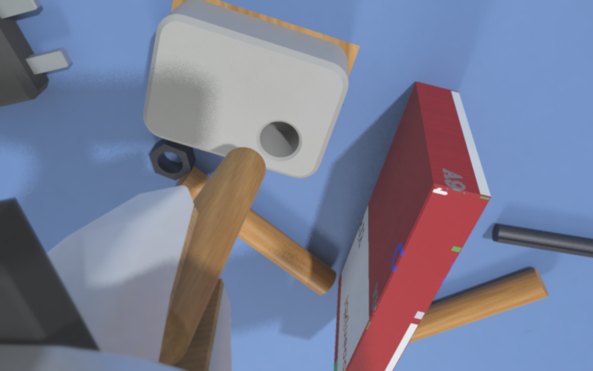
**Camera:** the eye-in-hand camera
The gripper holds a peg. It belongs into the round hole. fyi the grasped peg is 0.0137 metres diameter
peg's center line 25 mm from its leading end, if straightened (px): (230, 212)
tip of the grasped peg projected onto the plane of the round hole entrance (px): (254, 136)
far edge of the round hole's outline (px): (274, 158)
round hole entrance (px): (279, 141)
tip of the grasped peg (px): (244, 168)
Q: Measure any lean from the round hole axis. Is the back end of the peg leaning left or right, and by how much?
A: Left, 4.0°
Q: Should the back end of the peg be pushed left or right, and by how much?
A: Right, 4.0°
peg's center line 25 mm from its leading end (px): (226, 198)
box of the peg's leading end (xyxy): [222, 147, 265, 188]
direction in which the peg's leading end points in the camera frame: [0.10, -0.35, 0.93]
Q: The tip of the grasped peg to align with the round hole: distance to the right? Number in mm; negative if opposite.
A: 8.8
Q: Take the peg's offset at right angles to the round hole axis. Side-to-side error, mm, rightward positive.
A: -8.8 mm
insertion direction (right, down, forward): [0.07, -0.51, 0.86]
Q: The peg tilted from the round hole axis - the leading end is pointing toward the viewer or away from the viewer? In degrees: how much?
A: 9.0° away
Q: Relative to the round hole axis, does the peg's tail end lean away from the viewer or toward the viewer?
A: toward
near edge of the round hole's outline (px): (284, 123)
